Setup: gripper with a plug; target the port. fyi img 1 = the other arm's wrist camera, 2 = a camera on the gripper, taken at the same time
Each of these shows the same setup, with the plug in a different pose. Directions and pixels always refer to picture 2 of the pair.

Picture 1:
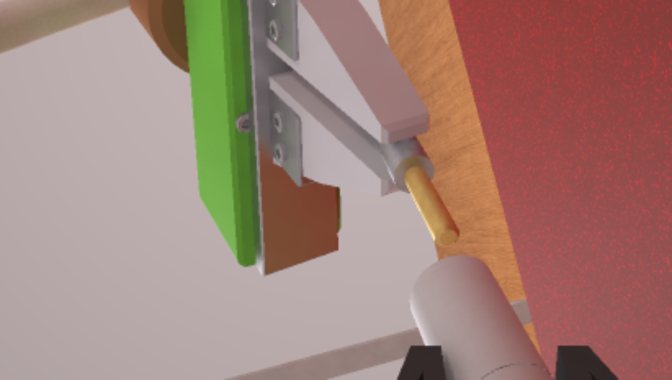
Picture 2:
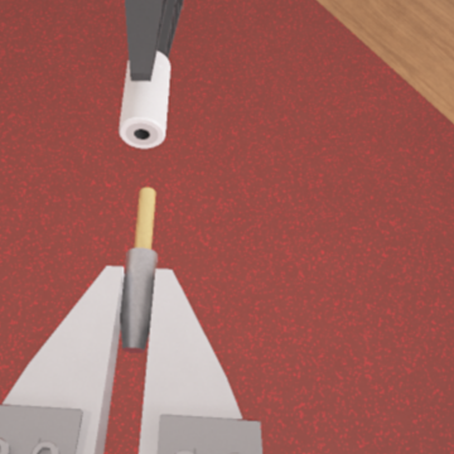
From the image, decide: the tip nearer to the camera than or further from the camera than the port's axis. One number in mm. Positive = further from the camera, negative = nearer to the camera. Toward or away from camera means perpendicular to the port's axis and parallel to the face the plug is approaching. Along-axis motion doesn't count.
4
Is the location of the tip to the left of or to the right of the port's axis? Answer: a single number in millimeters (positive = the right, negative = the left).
3
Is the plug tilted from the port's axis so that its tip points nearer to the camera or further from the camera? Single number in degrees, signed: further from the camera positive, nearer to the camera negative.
0
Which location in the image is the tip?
(147, 190)
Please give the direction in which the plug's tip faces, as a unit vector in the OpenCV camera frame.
[0.06, -0.89, 0.45]

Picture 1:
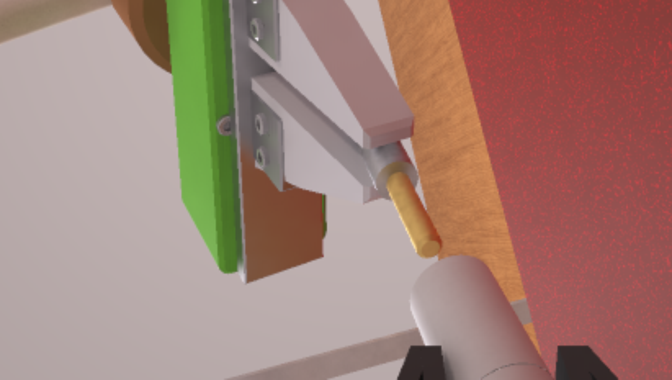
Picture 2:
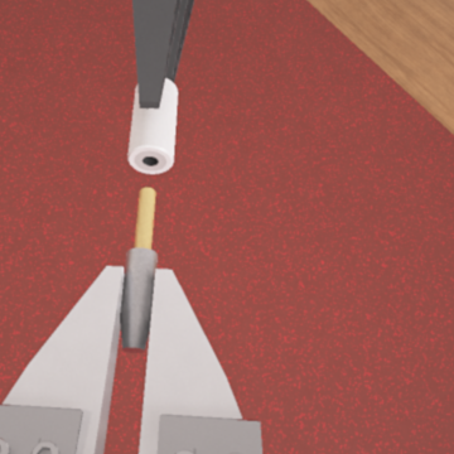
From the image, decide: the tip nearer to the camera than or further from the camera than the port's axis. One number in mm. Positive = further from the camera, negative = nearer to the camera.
0
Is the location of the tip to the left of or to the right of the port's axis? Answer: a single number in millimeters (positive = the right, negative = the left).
0
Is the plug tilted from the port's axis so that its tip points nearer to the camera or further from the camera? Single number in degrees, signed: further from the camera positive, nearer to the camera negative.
0
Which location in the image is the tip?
(147, 190)
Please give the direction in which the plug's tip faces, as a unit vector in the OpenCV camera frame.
[0.06, -0.89, 0.45]

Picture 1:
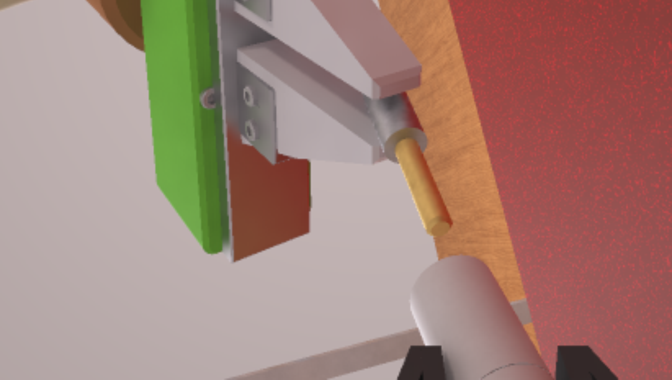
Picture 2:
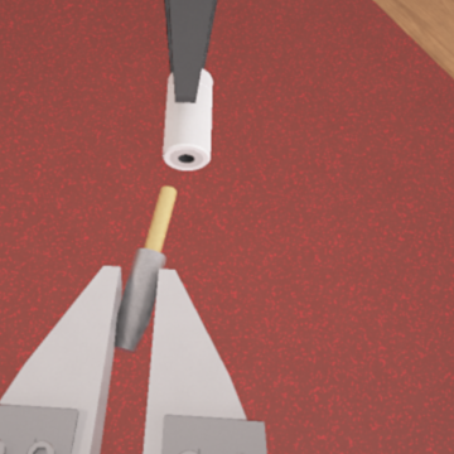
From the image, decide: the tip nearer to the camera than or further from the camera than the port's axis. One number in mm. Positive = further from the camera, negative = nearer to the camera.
1
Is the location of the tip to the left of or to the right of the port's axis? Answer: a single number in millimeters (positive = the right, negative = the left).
-4
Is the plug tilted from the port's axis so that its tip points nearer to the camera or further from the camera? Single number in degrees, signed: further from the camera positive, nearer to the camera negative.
0
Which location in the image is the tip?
(169, 188)
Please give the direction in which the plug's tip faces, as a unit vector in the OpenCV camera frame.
[0.24, -0.90, 0.36]

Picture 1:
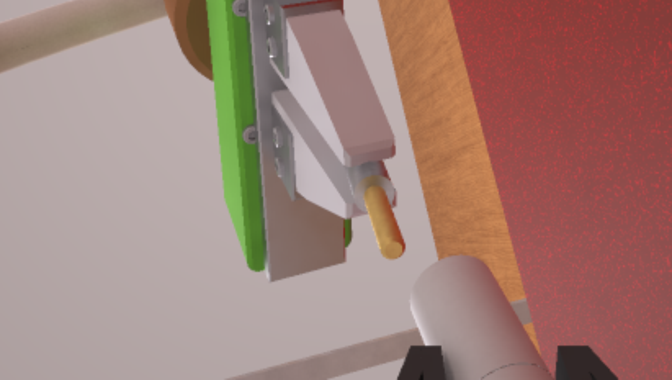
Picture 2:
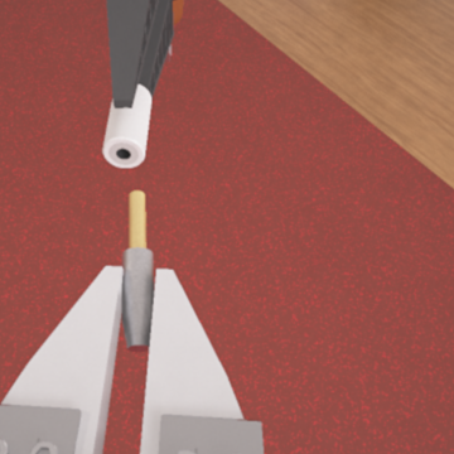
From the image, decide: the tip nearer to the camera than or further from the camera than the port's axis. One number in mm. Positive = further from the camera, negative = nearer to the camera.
-4
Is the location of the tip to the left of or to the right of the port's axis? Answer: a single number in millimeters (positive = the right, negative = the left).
5
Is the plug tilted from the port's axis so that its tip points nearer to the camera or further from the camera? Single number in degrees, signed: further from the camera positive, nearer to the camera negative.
-3
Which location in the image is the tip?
(137, 193)
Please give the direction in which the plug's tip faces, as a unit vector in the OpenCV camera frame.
[-0.04, -0.86, 0.51]
